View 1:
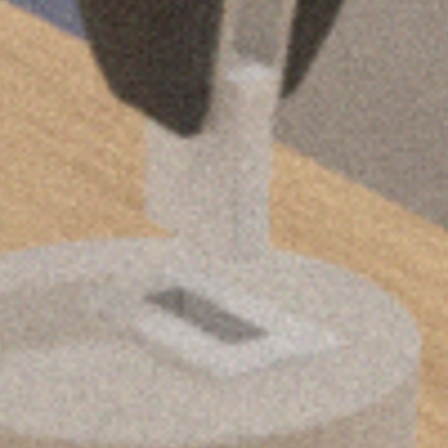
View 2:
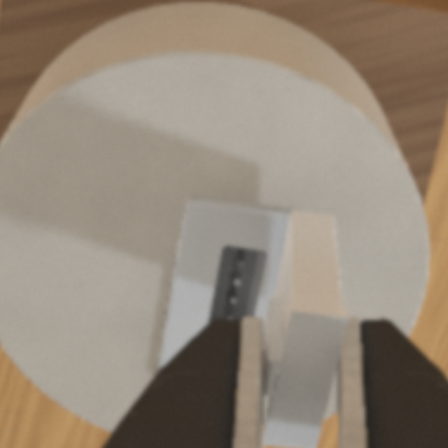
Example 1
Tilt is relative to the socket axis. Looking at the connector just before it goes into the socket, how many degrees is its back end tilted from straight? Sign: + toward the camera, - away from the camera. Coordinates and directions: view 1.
+5°
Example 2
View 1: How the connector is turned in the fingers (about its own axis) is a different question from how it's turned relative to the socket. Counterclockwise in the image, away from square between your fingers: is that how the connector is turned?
No
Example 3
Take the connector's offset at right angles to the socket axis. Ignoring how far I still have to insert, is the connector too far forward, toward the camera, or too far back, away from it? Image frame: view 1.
It's too far back.
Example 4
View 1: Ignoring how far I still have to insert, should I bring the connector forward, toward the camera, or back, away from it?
I should bring it forward.
